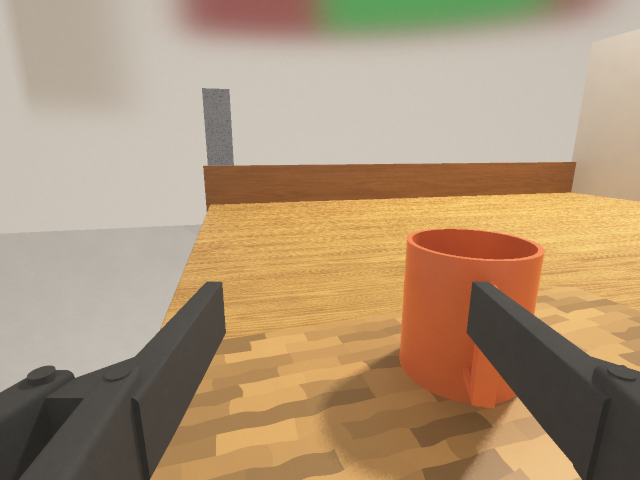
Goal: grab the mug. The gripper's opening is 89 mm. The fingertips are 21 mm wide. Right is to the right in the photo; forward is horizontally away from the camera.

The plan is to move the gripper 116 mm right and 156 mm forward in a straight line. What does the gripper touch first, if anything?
The mug
